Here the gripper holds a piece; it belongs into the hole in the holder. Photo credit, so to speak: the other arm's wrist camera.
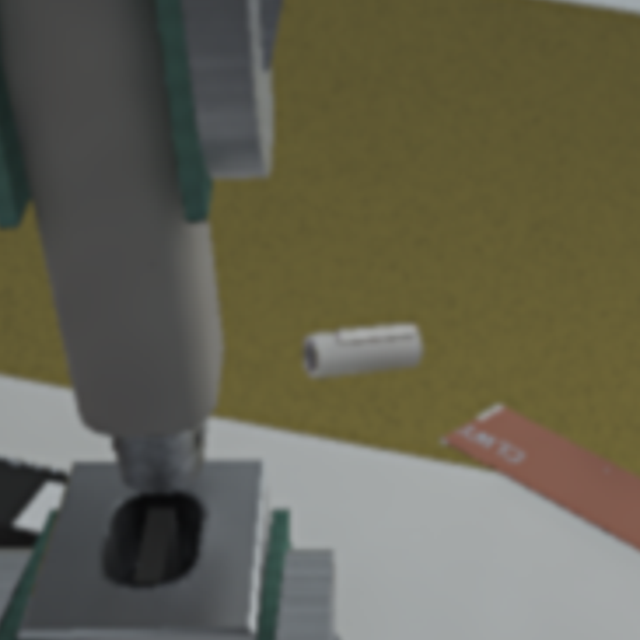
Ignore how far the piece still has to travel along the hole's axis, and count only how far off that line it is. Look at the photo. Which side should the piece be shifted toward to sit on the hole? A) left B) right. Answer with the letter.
A
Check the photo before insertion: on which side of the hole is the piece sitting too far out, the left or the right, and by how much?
The right, 1.8 mm
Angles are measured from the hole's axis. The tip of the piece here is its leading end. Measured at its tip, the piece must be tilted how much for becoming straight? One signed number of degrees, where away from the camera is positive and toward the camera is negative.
-6°
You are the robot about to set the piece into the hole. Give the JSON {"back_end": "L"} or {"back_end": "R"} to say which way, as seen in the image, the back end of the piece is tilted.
{"back_end": "L"}
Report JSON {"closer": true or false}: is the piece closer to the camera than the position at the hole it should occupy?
{"closer": false}
